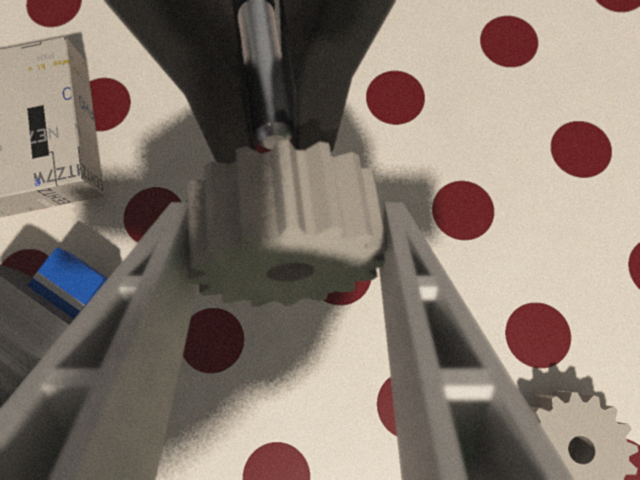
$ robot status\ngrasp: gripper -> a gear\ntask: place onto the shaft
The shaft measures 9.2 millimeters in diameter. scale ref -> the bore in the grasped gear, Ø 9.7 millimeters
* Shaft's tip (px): [274, 142]
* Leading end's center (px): [282, 195]
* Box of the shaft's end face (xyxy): [263, 134, 286, 149]
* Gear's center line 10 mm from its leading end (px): [286, 238]
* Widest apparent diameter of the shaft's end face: 23 px
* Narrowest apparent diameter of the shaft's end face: 14 px
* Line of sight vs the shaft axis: 52 deg
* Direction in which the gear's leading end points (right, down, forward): [-0.12, -0.90, 0.42]
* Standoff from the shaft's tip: 16 mm
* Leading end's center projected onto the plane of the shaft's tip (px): [273, 137]
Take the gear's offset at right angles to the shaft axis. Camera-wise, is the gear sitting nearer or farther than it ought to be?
nearer
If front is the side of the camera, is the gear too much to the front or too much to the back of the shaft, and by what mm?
Too much to the front, 2 mm.
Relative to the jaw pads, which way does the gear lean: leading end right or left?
Left
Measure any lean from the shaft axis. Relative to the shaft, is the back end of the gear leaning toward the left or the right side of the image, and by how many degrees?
Toward the left side, 2 degrees
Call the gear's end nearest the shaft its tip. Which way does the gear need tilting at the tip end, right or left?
Left
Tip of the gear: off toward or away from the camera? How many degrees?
Toward, 2°
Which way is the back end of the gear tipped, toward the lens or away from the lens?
Away from the lens
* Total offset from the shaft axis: 2 mm
